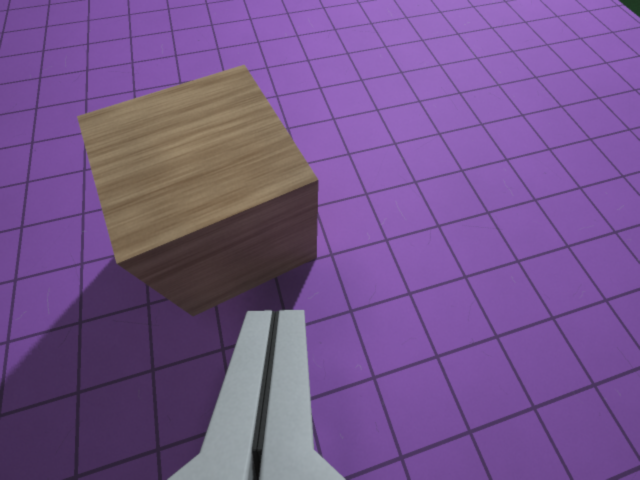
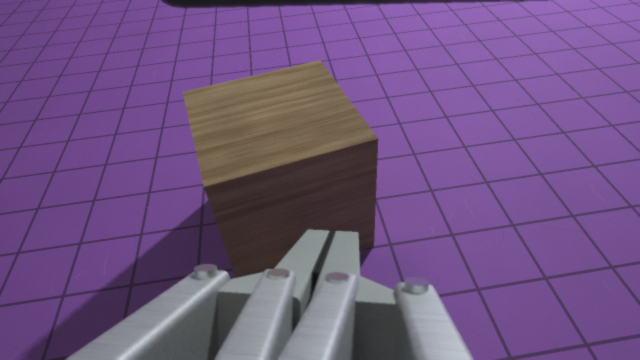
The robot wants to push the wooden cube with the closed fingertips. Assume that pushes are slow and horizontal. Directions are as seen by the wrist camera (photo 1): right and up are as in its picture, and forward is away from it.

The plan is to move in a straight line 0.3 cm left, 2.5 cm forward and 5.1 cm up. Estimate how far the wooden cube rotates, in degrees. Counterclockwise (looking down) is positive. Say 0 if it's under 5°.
24

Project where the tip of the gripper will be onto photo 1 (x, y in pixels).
[277, 176]

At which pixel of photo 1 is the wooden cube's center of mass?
[217, 198]

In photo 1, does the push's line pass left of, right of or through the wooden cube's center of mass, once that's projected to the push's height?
Right of it

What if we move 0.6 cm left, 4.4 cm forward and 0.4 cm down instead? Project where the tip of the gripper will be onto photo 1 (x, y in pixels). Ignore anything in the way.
[278, 314]

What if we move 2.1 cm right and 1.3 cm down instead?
[349, 383]
